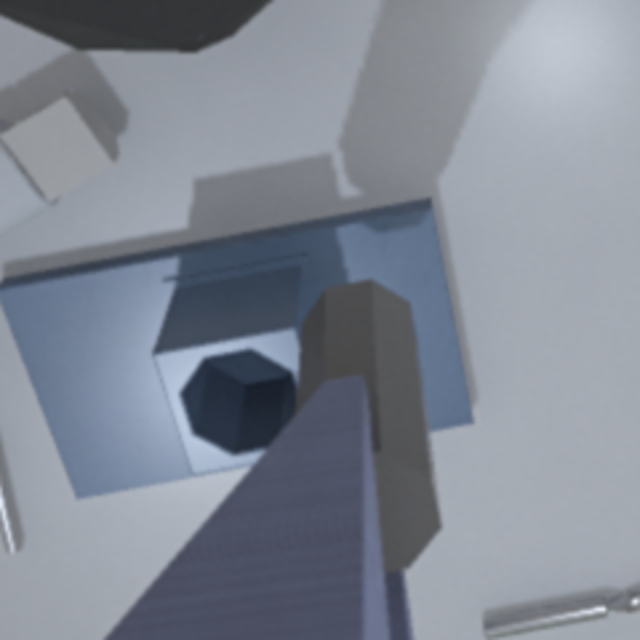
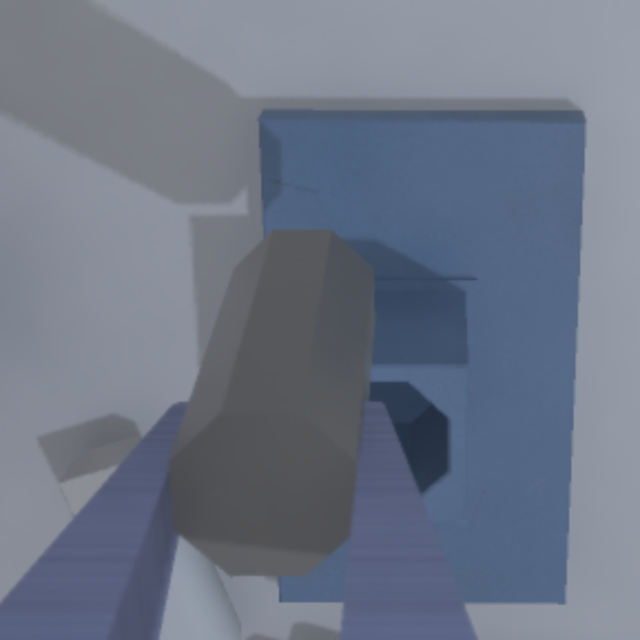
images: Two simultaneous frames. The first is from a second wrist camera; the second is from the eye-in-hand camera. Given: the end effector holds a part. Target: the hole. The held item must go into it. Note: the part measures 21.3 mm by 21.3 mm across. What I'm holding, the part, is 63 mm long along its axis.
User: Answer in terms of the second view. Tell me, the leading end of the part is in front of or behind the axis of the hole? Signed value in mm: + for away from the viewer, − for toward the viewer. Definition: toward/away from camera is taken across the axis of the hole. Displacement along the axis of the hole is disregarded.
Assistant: -24.3
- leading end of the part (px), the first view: [360, 332]
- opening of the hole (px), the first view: [242, 403]
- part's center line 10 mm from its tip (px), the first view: [361, 355]
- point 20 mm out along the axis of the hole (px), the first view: [233, 455]
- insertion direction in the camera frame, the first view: [-0.10, -0.45, 0.89]
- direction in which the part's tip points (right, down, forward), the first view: [-0.10, -0.46, 0.88]
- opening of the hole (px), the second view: [378, 446]
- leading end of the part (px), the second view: [304, 295]
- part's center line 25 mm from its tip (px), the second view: [291, 361]
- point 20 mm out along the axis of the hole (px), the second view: [373, 507]
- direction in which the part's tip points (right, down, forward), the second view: [0.00, -0.38, 0.92]
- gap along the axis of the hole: 1.2 mm
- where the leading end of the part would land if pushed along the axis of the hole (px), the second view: [305, 293]
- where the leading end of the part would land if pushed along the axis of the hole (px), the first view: [360, 330]

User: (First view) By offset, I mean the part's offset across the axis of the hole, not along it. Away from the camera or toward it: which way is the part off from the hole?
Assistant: toward

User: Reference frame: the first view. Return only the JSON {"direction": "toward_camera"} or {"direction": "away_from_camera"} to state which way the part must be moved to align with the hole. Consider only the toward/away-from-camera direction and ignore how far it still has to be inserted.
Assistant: {"direction": "away_from_camera"}
